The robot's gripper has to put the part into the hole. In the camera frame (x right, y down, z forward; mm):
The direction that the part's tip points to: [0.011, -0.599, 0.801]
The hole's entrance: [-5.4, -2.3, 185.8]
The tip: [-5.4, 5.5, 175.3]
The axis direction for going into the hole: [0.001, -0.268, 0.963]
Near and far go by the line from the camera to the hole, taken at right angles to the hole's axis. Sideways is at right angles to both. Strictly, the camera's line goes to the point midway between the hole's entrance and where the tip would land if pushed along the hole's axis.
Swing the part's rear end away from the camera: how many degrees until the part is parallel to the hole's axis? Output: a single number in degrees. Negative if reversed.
-21

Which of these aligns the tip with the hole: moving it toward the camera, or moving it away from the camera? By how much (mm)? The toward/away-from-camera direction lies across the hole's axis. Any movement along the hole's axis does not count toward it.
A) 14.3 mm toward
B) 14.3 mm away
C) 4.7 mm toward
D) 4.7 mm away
C

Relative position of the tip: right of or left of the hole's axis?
right
